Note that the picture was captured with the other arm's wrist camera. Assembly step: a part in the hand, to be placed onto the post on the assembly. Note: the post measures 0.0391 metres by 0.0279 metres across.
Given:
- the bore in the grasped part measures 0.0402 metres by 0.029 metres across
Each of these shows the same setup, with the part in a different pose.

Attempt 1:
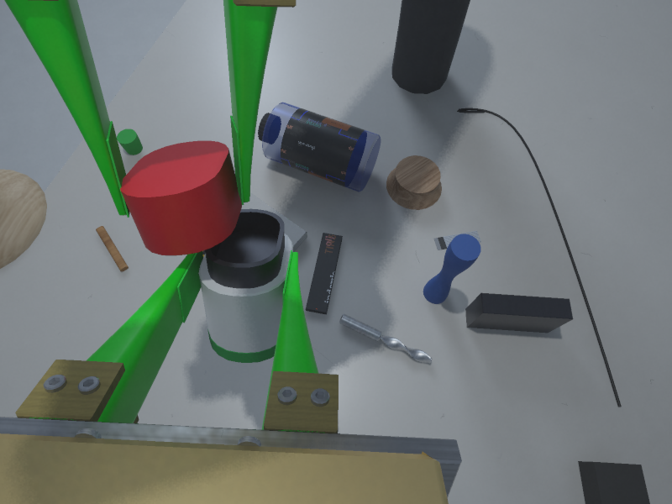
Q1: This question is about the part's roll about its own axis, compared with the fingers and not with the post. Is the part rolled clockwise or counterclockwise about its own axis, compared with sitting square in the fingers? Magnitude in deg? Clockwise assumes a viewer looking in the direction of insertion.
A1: clockwise, 18.0°

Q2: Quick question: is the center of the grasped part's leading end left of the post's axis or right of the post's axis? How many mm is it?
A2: left, 18.2 mm
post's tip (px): (246, 235)
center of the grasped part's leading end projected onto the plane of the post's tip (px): (197, 231)

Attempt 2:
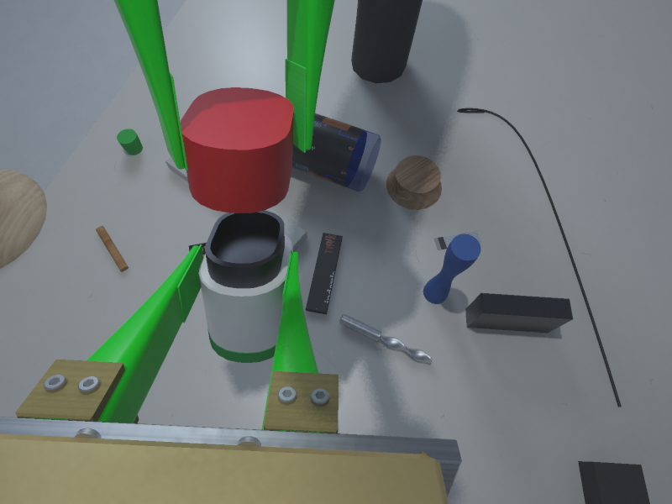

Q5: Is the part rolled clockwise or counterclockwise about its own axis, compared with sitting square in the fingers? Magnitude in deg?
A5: clockwise, 28.5°

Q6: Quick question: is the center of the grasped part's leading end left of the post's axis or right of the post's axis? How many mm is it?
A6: right, 0.5 mm
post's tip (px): (246, 235)
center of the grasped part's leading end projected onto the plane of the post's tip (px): (247, 232)

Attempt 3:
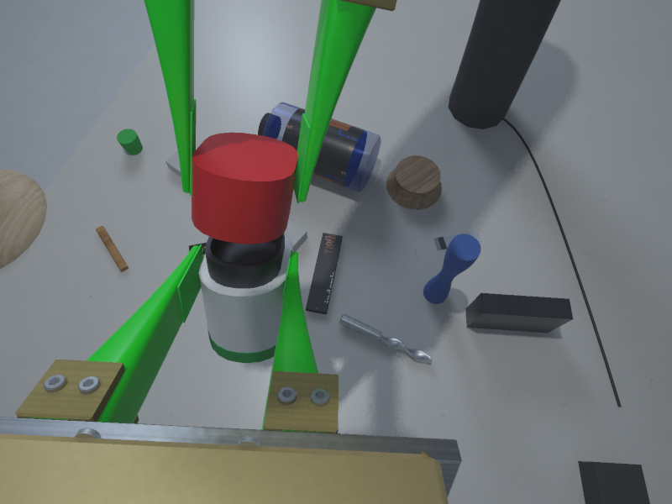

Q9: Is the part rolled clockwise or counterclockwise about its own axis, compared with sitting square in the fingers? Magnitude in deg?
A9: clockwise, 11.6°

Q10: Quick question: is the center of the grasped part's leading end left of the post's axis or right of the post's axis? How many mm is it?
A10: left, 0.3 mm
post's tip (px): (246, 235)
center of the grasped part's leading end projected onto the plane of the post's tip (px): (245, 235)

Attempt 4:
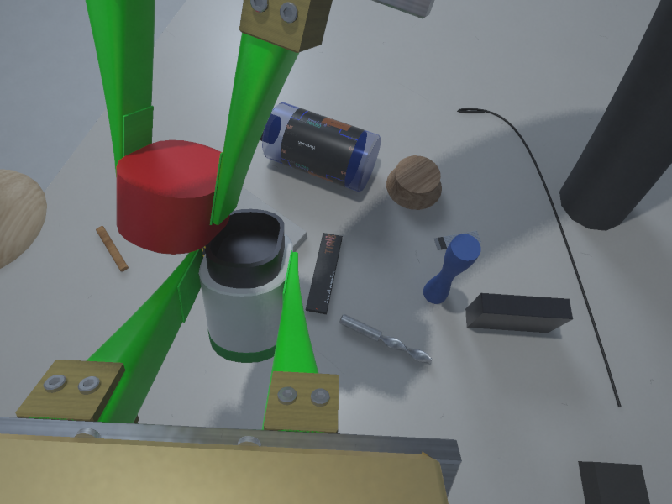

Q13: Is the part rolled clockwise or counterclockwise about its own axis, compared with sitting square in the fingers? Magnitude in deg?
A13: 0.0°

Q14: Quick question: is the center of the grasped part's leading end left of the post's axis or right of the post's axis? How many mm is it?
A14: left, 25.0 mm
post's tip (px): (246, 235)
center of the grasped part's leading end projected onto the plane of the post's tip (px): (178, 229)

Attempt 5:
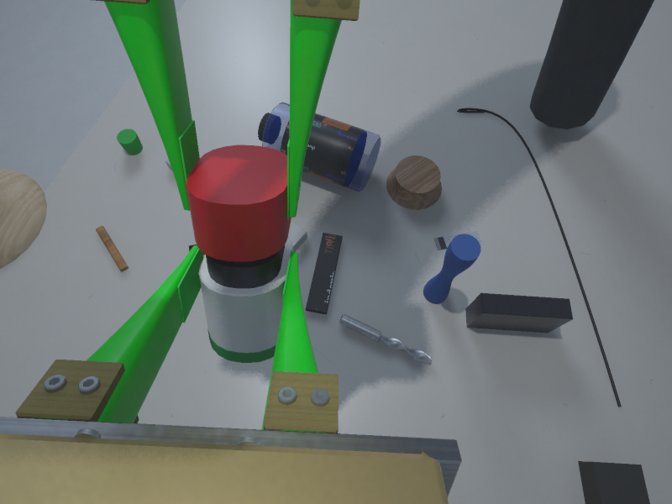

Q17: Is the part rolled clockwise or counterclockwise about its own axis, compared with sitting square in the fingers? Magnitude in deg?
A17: 0.0°

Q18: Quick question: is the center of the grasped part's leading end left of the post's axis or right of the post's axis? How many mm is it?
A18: 0.0 mm
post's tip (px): (246, 235)
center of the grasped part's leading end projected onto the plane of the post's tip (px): (246, 235)

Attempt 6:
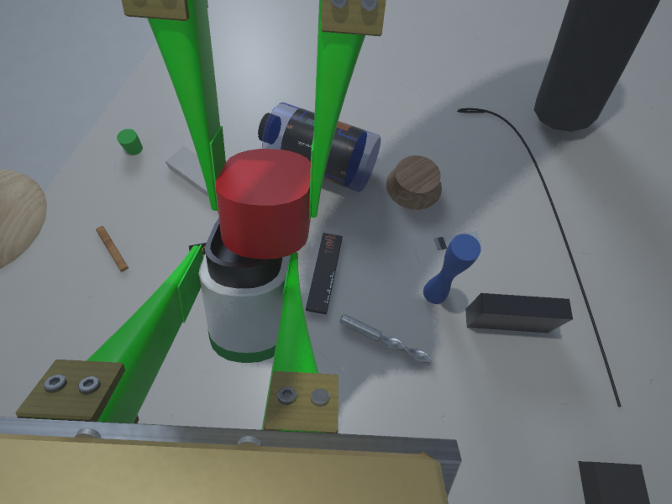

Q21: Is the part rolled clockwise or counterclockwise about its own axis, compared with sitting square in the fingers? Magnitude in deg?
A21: clockwise, 0.3°

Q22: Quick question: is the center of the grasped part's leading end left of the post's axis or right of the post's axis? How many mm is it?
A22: right, 8.6 mm
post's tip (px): (246, 235)
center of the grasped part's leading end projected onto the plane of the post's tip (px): (268, 225)

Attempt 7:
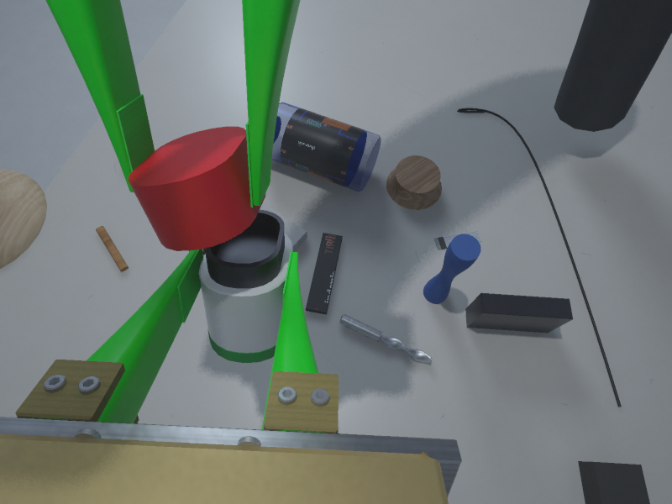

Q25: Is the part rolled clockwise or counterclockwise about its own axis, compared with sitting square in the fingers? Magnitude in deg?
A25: clockwise, 0.1°

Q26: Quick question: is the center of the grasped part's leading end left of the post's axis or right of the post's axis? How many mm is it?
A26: left, 10.2 mm
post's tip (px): (246, 235)
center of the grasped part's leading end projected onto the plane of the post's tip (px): (220, 247)

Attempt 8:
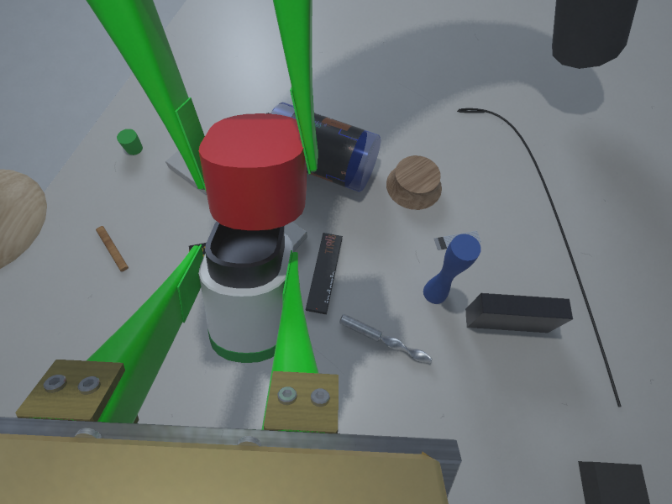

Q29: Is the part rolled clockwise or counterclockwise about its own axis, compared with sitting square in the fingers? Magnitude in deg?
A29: clockwise, 0.5°

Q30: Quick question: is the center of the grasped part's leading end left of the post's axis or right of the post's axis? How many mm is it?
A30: right, 6.1 mm
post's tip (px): (246, 235)
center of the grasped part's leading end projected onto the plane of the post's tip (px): (262, 233)
